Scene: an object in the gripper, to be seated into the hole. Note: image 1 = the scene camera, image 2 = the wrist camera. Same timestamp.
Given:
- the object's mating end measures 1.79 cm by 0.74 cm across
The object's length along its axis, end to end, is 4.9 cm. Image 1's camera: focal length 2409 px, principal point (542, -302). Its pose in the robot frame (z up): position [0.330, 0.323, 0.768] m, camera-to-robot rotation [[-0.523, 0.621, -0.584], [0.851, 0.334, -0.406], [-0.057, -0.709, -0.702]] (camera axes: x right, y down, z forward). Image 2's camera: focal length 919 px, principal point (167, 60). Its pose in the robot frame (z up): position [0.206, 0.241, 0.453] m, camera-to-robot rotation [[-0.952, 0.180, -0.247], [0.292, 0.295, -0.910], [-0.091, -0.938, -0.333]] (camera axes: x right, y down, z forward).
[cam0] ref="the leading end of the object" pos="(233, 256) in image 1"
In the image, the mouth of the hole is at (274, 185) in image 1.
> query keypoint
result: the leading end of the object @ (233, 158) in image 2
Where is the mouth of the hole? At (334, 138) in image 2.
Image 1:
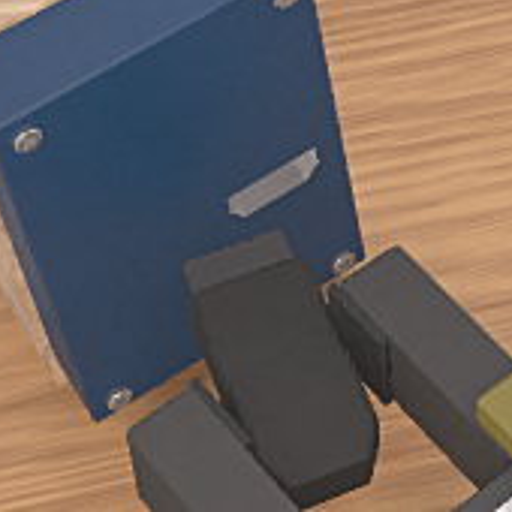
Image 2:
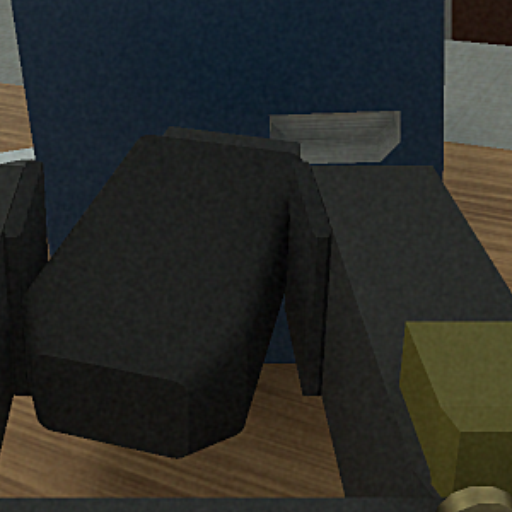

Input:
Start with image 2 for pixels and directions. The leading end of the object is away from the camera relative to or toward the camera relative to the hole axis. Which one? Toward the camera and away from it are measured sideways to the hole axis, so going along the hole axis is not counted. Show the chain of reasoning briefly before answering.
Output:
Image 2: tip at (233, 158), hole at (334, 138)
Image 1: tip at (233, 256), hole at (274, 185)
Let g be the gap along the axis, d the offset away from image 2's camera, and s the offset to the right in image 2
s ≈ -14.0 mm
In image 2 it looks 1.2 mm out along the axis: 0.42 g + 0.9 d + 0.11 s = 1.2
In image 1 it looks 5.6 mm out along the axis: 0.84 g + 0.53 d + 0.14 s = 5.6
Solving: g = 10.0 mm, d = -1.6 mm
=> Toward

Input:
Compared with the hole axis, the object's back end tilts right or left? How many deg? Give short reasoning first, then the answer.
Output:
Tip at (233, 158)
30 mm back along its center line: (170, 285)
If it were straight, that would be at (219, 285)
The difference has a component of 49.8 px left
At about 9.49 px/mm, that's 49.8 / 9.49 = 5.2 mm
Its back end leans asin(5.2 / 30) = 10° that way, so its tip points right
=> Left, 10°

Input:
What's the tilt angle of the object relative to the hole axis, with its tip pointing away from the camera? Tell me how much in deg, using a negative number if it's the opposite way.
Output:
-1

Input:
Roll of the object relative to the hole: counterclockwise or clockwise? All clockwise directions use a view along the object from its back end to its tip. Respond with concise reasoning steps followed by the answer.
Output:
Across its tip, its midline runs from (169, 149) to (299, 166)
Matched to the hole, that would run from (170, 154) to (299, 161)
So it's rolled about 5° clockwise
=> Clockwise
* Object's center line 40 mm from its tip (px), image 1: (312, 443)
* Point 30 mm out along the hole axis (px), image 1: (359, 301)
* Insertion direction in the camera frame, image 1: [-0.57, -0.56, 0.61]
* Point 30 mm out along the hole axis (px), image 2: (349, 249)
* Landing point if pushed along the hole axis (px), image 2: (237, 127)
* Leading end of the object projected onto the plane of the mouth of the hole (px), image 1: (206, 217)

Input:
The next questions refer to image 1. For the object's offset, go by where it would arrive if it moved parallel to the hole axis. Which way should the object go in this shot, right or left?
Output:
It should go right.

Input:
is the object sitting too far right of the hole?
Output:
no

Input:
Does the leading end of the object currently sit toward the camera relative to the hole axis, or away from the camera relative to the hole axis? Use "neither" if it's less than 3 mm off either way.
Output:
Toward

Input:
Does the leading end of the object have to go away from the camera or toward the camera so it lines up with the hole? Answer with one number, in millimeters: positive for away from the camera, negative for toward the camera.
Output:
5.1
